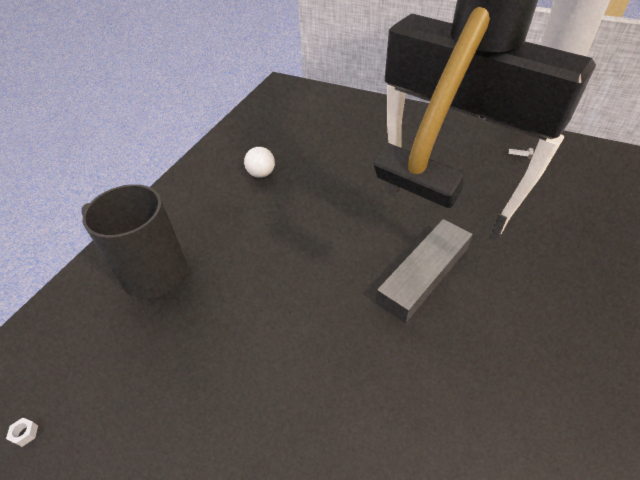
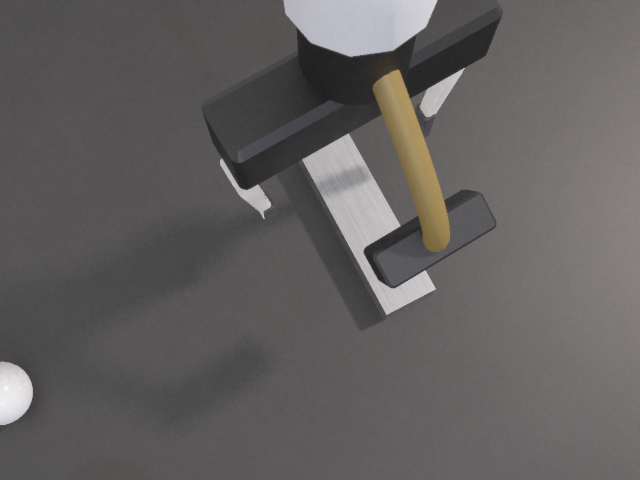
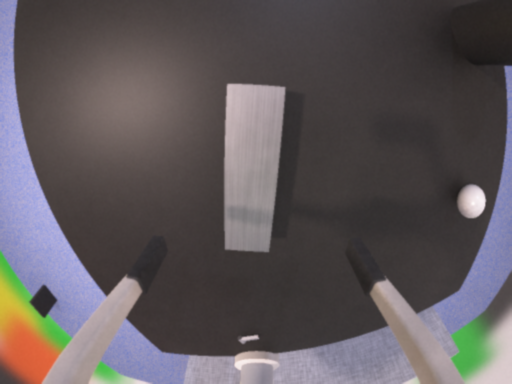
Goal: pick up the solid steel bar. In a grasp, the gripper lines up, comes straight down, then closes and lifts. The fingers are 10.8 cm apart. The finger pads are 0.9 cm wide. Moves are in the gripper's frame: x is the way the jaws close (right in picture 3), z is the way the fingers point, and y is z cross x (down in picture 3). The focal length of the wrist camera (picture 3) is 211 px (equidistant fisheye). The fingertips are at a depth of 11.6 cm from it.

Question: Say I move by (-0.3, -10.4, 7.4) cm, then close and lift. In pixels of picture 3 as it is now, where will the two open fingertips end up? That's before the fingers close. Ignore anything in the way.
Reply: (186, 74) and (323, 74)

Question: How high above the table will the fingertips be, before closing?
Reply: 0.5 cm

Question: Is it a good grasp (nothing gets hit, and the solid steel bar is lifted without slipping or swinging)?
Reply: No.

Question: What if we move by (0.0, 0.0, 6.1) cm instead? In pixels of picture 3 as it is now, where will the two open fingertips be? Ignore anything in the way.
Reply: (192, 200) and (321, 201)

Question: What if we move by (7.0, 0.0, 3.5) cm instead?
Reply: (279, 217) and (403, 214)
